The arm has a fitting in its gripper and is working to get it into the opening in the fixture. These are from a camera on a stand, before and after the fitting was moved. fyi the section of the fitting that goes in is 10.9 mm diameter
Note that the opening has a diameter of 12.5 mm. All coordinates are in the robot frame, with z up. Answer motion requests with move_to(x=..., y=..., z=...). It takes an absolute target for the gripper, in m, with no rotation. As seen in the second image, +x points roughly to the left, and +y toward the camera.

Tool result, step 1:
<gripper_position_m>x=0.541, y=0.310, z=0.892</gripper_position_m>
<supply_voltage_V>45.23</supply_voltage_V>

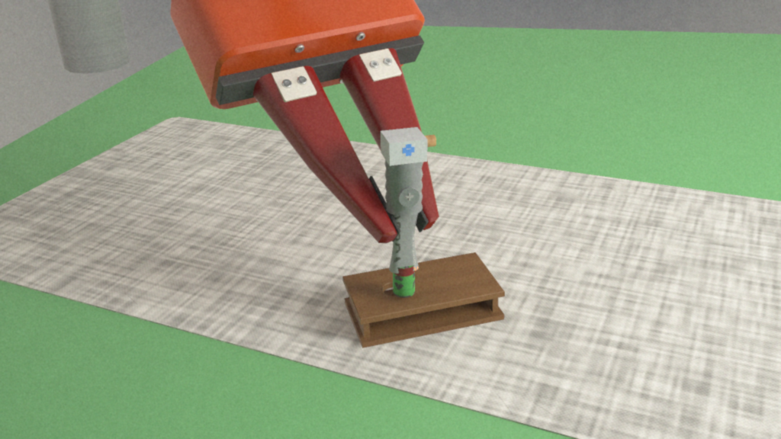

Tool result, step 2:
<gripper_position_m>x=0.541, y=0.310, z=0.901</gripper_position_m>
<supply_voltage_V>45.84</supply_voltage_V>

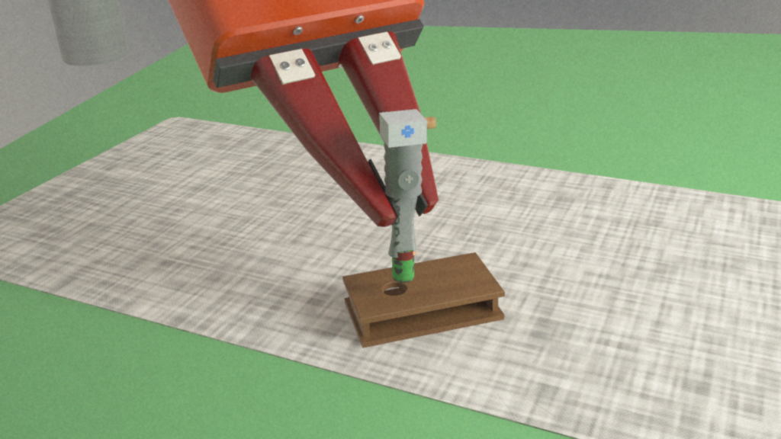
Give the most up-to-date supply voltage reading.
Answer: 45.84 V
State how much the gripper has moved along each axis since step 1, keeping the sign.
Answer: x=0.000, y=0.000, z=0.009
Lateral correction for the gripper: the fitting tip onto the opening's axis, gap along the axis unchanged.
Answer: move_to(x=0.546, y=0.303, z=0.901)
